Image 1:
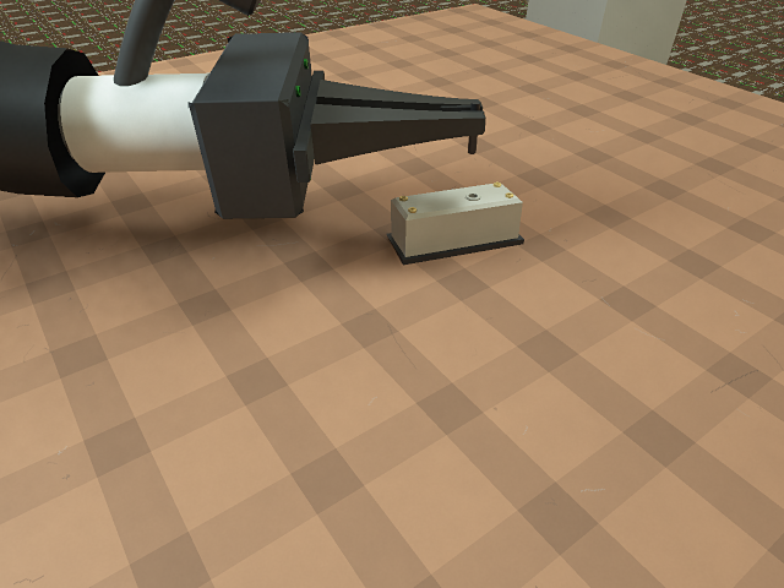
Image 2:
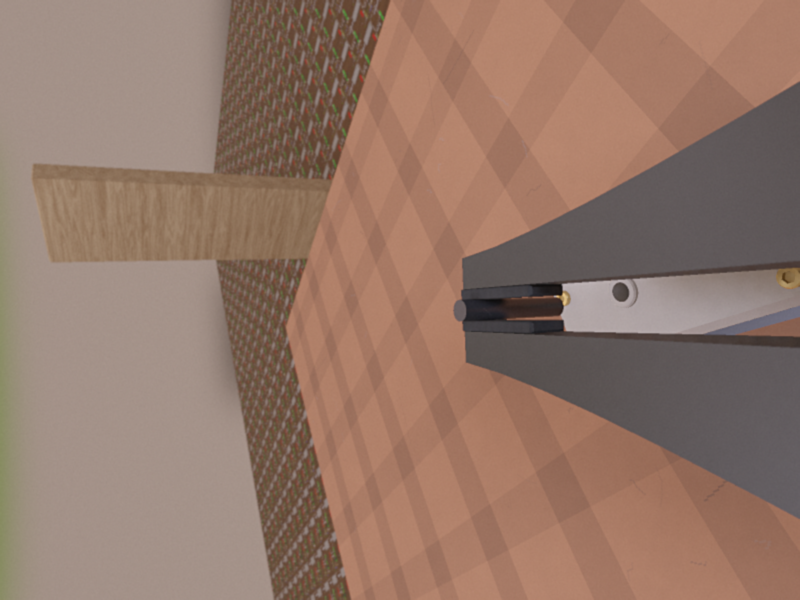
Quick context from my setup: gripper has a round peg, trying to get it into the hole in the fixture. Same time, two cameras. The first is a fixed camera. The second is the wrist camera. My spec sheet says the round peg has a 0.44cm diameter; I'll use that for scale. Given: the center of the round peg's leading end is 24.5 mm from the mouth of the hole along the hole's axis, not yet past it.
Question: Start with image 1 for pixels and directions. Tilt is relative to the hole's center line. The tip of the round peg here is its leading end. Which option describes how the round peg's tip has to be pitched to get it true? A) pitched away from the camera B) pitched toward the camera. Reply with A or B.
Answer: B
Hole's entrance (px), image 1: [473, 195]
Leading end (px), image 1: [471, 152]
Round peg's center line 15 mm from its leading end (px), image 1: [474, 124]
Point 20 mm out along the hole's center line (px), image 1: [475, 160]
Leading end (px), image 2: [556, 306]
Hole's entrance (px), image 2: [620, 292]
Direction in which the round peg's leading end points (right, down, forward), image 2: [0.87, -0.02, 0.49]
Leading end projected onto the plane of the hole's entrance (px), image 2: [628, 292]
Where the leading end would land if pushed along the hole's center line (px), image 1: [468, 195]
